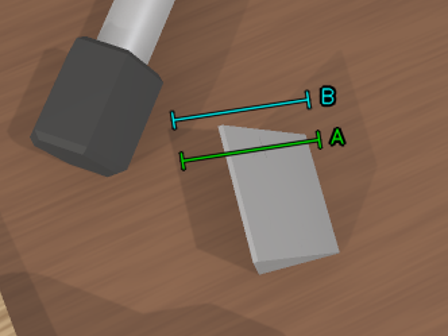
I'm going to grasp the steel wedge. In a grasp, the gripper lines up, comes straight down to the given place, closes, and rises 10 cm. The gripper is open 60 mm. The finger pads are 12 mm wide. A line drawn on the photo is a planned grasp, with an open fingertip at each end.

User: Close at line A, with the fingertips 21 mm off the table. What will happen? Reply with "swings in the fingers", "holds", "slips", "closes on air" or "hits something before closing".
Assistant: swings in the fingers
